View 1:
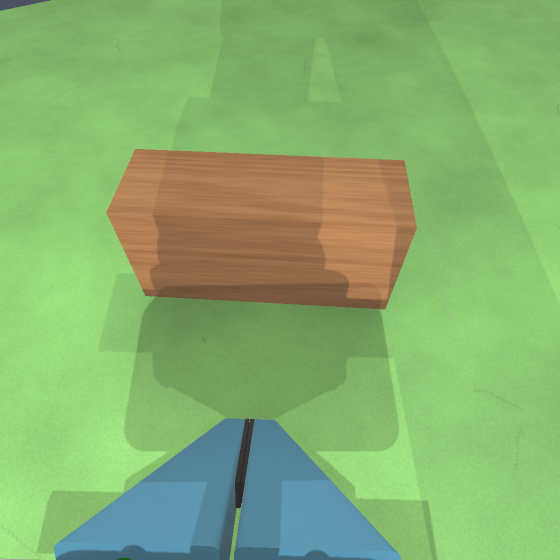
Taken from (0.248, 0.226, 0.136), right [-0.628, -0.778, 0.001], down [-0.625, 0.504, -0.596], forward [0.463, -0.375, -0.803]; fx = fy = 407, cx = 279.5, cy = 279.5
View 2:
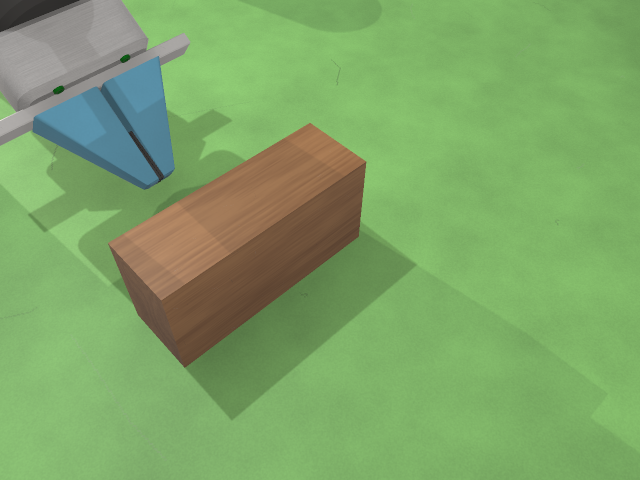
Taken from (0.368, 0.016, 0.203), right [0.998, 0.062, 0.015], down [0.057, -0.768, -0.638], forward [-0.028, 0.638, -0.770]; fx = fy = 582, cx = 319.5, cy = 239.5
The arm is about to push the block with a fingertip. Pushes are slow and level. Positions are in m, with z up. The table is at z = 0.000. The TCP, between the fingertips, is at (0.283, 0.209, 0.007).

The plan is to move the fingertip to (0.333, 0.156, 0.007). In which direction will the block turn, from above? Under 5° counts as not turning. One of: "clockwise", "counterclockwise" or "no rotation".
counterclockwise
